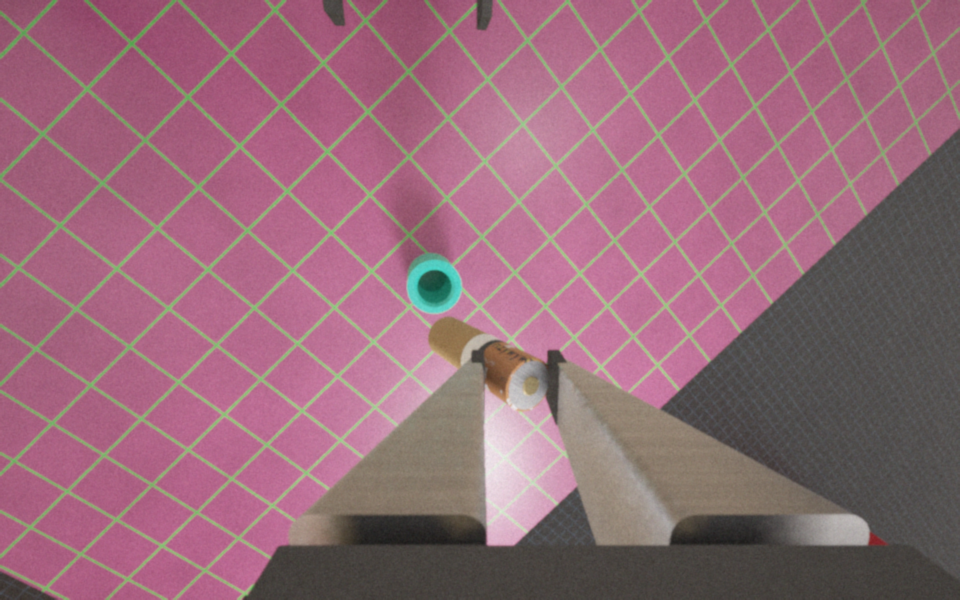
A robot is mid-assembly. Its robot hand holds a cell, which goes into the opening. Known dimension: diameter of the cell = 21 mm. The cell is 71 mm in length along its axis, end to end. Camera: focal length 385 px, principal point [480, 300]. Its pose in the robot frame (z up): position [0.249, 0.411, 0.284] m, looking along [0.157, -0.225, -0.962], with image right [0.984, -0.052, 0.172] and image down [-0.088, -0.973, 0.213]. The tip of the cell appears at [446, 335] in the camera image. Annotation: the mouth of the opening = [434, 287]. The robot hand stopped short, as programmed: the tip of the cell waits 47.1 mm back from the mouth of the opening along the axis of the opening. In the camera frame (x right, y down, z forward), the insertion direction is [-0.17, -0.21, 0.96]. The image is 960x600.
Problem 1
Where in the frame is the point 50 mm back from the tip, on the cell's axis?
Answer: [499, 367]
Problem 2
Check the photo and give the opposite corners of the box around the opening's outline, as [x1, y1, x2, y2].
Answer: [417, 269, 452, 304]
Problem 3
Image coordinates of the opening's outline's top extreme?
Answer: [434, 269]
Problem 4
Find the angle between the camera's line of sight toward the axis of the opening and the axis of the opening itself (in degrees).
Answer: 11.0 degrees
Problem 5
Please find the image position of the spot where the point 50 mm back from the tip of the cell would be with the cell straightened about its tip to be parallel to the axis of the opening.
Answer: [457, 373]
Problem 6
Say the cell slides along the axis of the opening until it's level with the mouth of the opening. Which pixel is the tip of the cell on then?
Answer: [439, 313]
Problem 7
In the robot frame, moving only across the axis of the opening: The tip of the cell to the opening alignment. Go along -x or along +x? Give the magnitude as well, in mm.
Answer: -x, 2 mm
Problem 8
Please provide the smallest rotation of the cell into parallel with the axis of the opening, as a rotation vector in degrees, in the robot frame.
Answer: [-1, -21, 0]
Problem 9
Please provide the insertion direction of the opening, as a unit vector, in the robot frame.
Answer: [0.00, 0.00, -1.00]
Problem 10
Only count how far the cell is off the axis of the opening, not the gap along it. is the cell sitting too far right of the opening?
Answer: yes
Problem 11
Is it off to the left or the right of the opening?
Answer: right
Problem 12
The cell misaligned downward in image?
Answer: Yes
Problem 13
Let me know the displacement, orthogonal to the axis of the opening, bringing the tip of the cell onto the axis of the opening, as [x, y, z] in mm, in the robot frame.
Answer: [-1.8, 17.3, 0.0]
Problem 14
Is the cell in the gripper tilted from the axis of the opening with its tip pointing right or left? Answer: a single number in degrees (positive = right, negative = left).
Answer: -21.1
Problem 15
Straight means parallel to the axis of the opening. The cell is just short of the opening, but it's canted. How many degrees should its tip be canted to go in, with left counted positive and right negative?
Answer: -21.1°
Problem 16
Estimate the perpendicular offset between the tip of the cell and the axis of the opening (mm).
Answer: 17 mm
